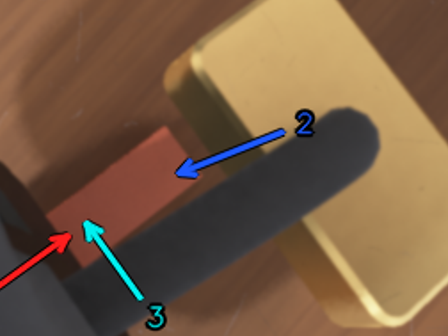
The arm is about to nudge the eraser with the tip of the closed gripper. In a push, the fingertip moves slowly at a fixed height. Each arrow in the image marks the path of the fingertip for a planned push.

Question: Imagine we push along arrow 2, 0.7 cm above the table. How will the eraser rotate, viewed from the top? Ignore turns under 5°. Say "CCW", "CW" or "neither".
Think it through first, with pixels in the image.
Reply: The push goes from [282, 132] to [179, 173].
In the image, it goes mostly left.
The center of mass is at [122, 197].
The push's line passes through the center of mass.
Pushing left, through the center of mass, slides it with almost no turn.
Answer: neither
